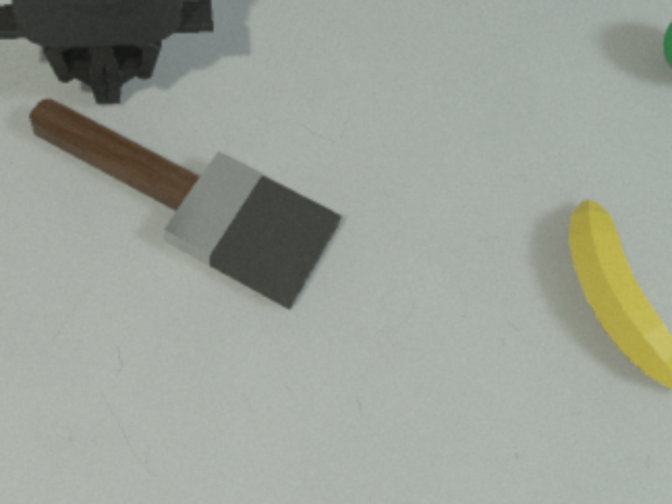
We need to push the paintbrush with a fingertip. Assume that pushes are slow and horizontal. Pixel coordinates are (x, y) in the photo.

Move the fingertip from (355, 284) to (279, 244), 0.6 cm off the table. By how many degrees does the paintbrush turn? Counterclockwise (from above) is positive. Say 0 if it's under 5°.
0
